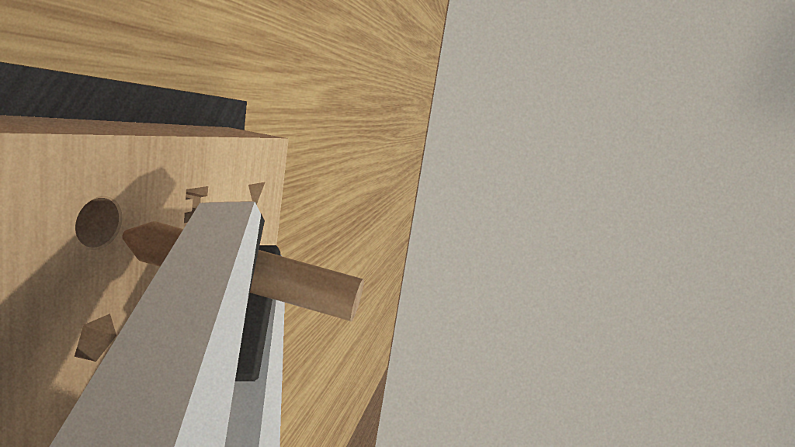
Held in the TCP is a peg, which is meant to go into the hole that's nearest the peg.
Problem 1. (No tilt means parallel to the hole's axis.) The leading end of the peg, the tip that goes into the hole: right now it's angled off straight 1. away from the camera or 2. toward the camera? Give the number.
2

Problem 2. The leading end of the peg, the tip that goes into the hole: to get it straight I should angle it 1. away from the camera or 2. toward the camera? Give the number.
1

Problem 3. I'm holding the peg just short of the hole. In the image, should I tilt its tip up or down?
Down

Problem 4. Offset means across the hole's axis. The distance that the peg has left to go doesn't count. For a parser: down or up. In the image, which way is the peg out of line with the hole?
down
